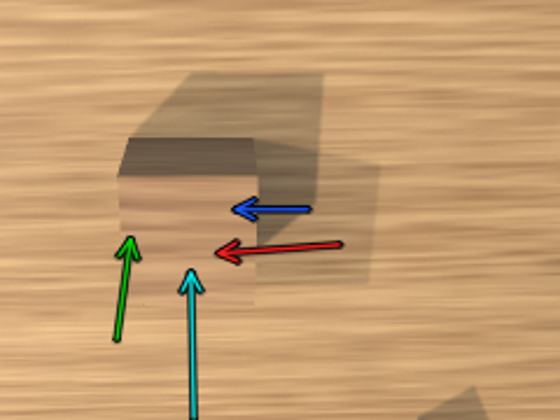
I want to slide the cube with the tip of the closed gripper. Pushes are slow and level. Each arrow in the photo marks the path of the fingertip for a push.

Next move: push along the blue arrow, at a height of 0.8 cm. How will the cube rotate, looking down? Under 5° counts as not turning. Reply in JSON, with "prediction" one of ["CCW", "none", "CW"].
{"prediction": "none"}
